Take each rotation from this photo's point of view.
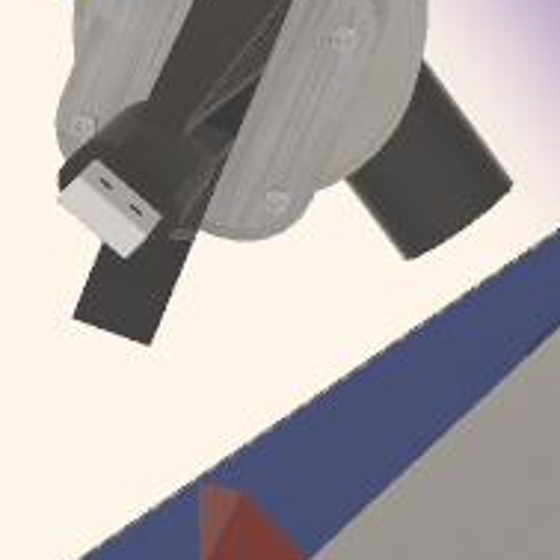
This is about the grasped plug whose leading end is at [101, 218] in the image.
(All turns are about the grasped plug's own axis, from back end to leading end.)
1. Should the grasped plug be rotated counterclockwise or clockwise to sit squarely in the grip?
Counterclockwise

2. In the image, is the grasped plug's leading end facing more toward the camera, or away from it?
Toward
